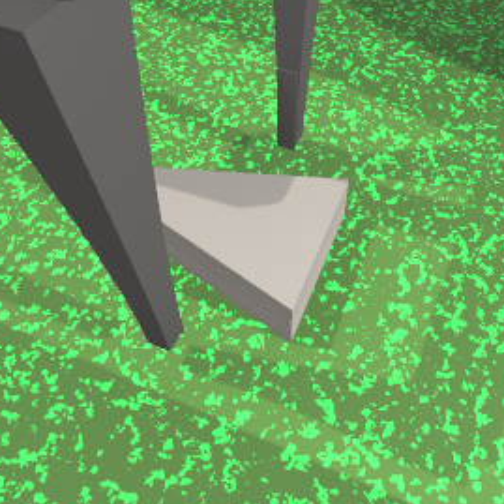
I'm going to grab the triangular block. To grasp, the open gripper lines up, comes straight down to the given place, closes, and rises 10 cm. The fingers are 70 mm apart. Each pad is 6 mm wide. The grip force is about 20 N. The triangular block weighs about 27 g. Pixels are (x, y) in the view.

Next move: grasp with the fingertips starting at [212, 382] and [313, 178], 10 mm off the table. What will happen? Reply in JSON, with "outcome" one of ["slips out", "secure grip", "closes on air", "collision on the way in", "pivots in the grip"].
{"outcome": "secure grip"}
